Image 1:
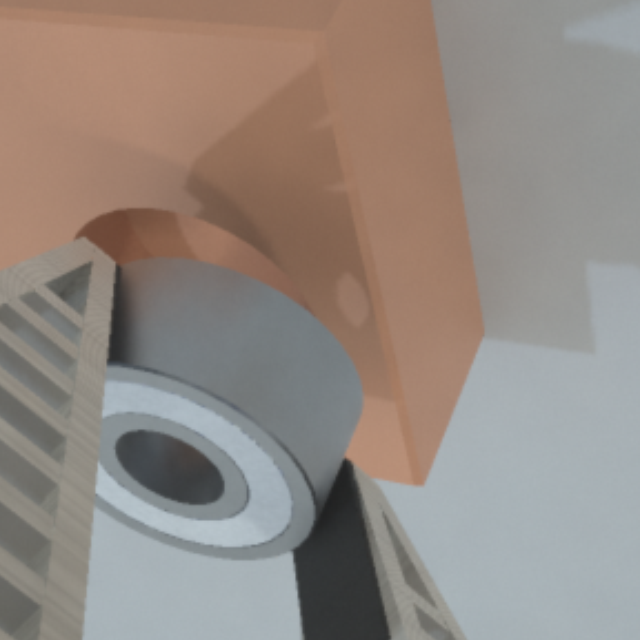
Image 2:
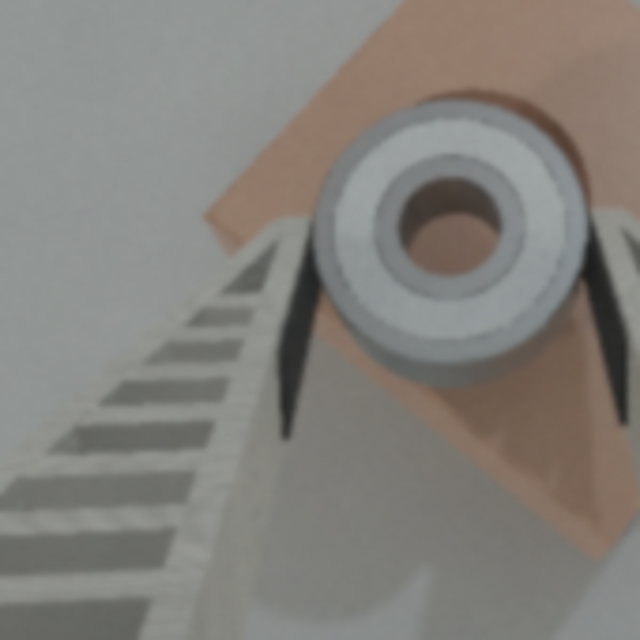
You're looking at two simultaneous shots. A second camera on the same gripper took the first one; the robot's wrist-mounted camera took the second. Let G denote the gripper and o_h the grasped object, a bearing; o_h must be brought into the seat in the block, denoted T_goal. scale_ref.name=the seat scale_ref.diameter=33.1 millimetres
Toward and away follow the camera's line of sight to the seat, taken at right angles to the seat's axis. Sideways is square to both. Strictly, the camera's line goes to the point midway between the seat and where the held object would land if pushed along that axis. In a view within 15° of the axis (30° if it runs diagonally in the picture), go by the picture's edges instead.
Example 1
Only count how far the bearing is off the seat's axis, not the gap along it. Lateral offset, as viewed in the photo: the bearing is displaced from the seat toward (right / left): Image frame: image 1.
Right

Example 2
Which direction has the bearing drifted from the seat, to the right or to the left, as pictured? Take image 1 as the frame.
It has drifted to the right.

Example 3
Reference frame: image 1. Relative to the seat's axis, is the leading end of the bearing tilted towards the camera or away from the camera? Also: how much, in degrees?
Towards, 1 degree

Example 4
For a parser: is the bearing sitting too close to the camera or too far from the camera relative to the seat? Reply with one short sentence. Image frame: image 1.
It is too close to the camera.

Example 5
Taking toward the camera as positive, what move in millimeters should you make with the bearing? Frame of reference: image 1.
-10.9 mm
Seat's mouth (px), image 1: [192, 310]
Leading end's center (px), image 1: [223, 361]
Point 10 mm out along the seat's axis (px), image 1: [157, 372]
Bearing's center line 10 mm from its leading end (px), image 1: [187, 433]
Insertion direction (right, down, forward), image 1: [0.35, -0.66, 0.66]
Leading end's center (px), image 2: [456, 260]
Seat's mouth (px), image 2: [473, 197]
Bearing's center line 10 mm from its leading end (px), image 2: [452, 237]
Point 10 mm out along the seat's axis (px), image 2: [472, 173]
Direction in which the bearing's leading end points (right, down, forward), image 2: [-0.03, 0.40, 0.91]
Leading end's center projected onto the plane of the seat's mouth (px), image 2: [458, 284]
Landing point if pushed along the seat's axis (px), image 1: [264, 286]

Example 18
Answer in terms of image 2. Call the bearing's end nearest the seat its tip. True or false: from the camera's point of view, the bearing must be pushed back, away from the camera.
True
